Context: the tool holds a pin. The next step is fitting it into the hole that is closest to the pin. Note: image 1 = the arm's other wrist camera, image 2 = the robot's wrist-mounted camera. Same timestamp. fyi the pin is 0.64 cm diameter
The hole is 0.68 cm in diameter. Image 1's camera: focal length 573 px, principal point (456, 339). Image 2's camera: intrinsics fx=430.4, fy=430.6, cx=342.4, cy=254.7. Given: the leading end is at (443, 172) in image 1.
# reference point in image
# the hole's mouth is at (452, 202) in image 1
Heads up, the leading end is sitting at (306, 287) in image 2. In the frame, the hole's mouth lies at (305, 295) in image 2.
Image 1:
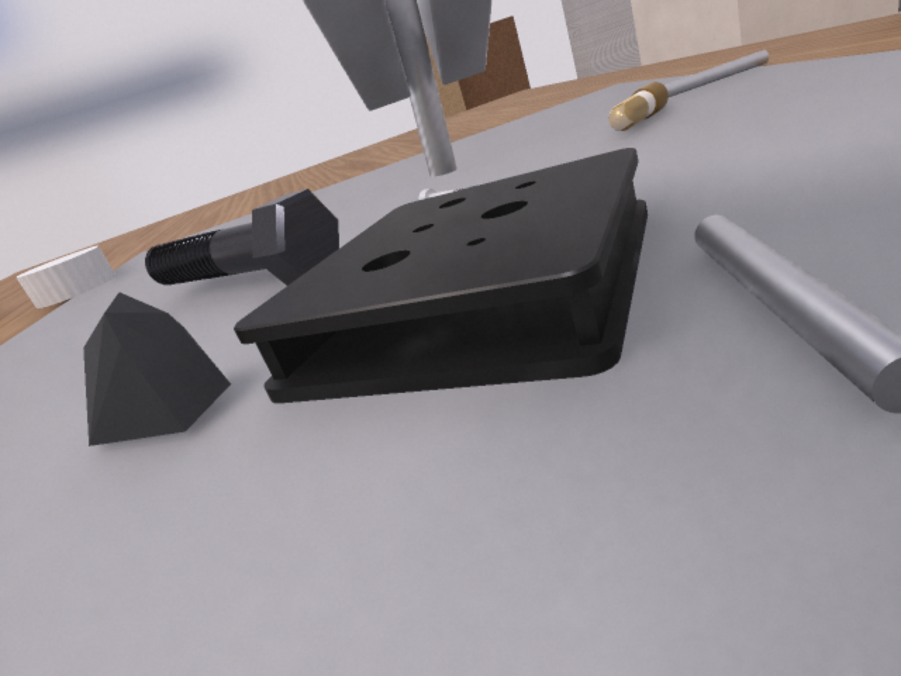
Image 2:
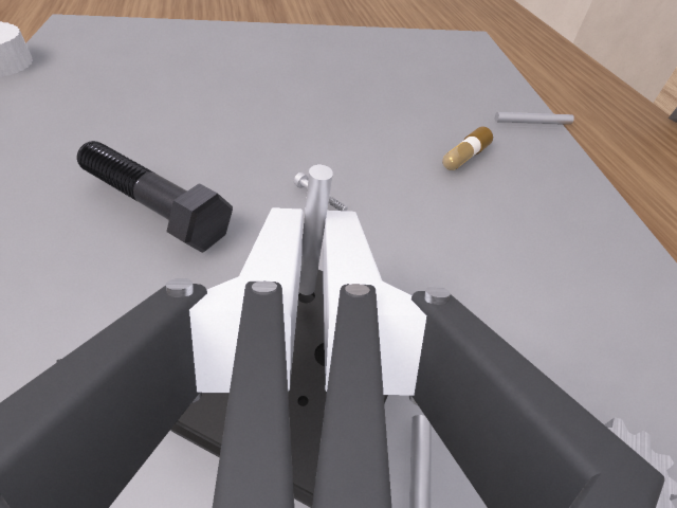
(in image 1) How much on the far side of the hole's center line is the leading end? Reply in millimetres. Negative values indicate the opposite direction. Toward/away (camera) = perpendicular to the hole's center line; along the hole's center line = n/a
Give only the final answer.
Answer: -2.1
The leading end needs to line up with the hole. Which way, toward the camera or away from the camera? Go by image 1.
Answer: Away
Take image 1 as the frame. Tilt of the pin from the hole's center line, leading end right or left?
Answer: Left
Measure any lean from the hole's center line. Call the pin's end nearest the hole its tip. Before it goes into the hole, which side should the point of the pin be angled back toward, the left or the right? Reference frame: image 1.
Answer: It should be angled back toward the right.
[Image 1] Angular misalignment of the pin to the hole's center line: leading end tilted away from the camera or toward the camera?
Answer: Away
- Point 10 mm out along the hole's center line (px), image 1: (439, 160)
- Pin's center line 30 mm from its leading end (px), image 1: (406, 26)
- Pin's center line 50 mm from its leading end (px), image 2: (320, 180)
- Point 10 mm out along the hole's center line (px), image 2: (306, 278)
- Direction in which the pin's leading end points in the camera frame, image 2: [-0.14, 0.64, 0.75]
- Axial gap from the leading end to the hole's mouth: 7.6 mm
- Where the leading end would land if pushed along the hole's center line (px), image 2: (306, 300)
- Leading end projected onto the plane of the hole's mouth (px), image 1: (453, 204)
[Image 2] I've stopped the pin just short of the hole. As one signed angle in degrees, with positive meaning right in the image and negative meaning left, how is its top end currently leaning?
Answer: 4°
